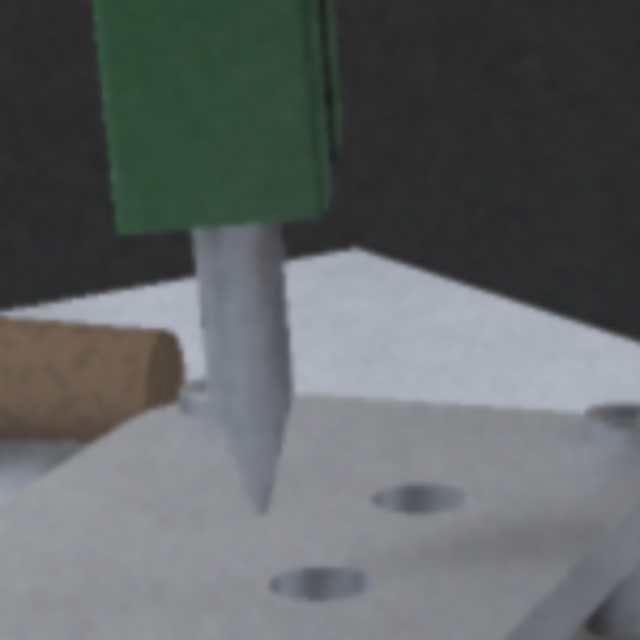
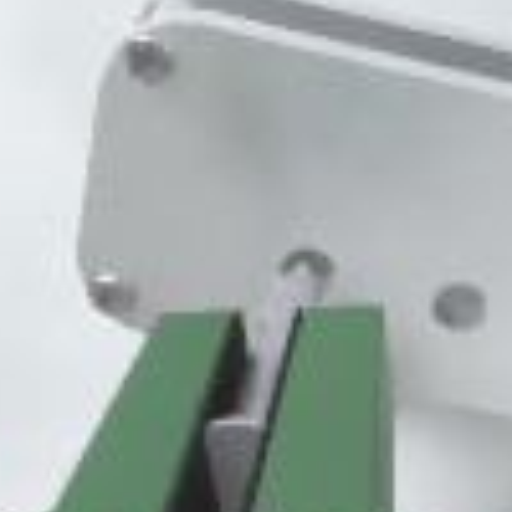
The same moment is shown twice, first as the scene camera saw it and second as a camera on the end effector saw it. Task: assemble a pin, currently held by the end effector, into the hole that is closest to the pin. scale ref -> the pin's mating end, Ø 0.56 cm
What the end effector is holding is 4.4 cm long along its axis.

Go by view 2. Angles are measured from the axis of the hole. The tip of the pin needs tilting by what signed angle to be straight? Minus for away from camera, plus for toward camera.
+3°
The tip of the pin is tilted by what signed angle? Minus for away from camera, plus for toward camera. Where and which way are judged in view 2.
-3°
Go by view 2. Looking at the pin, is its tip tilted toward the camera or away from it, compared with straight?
away
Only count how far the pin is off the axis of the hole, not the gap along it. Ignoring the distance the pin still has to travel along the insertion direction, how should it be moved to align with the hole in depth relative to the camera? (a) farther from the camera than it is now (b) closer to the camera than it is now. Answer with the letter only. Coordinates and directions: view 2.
a
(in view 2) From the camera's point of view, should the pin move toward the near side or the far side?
Toward the far side.
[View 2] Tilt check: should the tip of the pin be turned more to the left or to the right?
left
